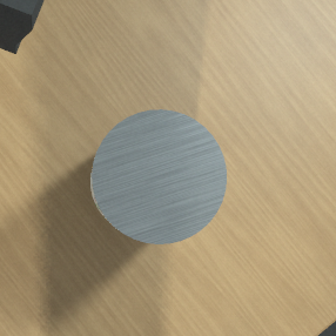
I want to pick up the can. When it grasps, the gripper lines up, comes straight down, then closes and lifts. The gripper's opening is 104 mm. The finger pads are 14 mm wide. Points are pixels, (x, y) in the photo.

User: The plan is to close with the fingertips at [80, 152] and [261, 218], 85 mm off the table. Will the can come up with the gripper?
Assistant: Yes.
